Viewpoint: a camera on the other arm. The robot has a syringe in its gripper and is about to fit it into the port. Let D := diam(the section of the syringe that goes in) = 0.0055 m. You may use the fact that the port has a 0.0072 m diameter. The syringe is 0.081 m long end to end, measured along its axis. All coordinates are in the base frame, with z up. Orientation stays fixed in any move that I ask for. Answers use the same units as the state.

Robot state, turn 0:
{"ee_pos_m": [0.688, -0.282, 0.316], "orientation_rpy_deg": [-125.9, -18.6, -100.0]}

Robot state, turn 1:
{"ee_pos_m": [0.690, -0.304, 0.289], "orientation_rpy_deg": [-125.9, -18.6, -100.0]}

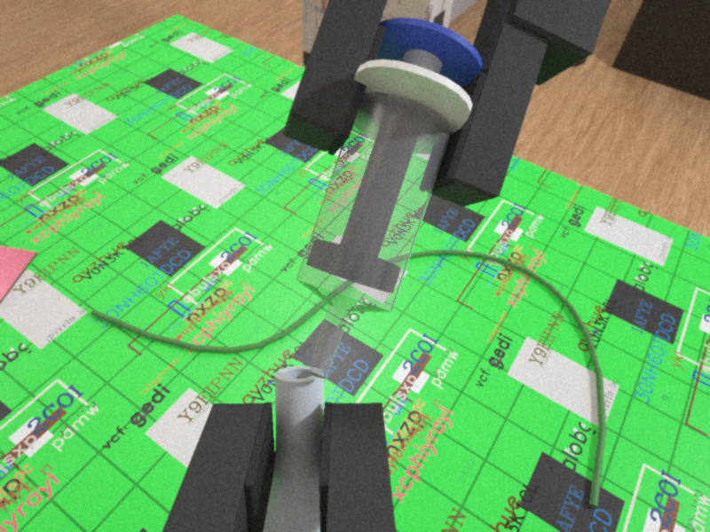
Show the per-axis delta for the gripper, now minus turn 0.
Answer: [0.002, -0.022, -0.027]
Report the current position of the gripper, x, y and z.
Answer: [0.690, -0.304, 0.289]
